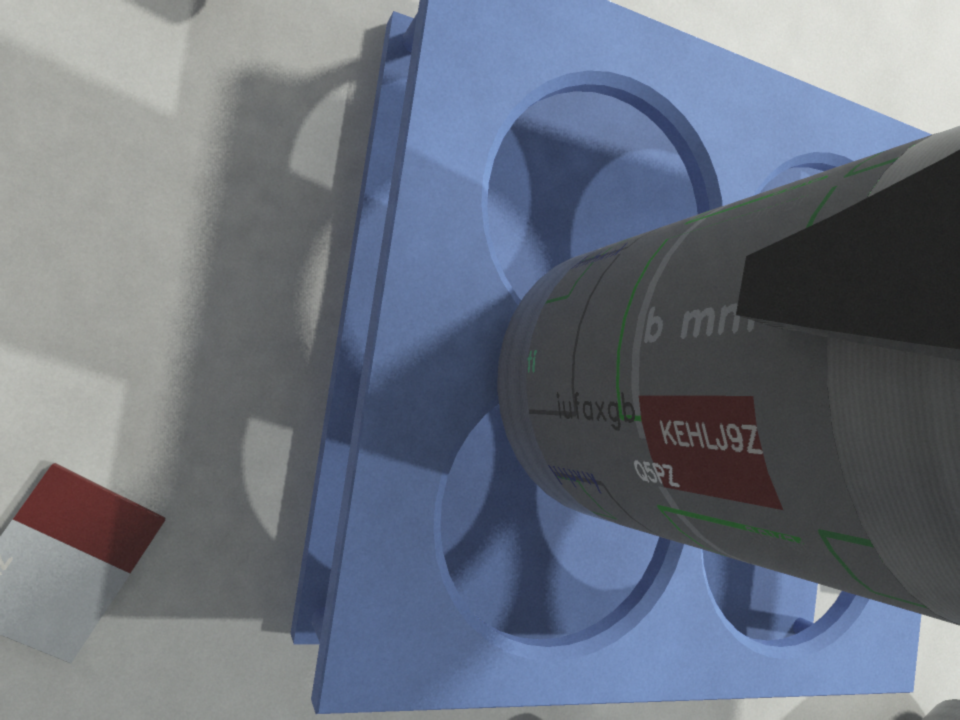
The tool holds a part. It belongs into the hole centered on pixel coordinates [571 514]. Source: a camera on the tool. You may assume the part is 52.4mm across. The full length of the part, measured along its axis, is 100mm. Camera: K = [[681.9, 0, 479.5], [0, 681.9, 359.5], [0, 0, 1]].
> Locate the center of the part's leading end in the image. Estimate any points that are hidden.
(611, 383)
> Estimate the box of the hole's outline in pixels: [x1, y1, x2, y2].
[444, 379, 681, 649]
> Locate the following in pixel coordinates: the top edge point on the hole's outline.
(598, 383)
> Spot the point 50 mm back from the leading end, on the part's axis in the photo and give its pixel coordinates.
(829, 378)
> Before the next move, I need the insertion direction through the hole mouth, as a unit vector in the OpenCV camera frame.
[-0.37, 0.00, 0.93]
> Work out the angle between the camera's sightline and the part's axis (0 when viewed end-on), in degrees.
35°
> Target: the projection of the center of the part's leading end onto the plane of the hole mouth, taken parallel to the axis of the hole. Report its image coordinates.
(603, 383)
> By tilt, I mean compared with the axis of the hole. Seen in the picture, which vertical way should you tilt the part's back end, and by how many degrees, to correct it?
Down, 3°
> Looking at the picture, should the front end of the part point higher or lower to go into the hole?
higher
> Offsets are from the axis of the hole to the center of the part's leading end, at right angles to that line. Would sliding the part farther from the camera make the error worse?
Yes
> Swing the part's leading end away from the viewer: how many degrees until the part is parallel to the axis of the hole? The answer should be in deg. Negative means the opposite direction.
1
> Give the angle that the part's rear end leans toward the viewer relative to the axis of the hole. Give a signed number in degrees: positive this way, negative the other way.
-1
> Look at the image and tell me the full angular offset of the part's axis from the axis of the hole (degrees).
3°
